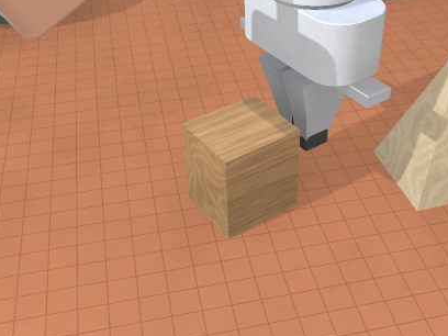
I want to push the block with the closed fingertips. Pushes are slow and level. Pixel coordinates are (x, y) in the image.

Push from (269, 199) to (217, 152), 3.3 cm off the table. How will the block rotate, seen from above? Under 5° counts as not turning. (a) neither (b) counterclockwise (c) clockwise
c
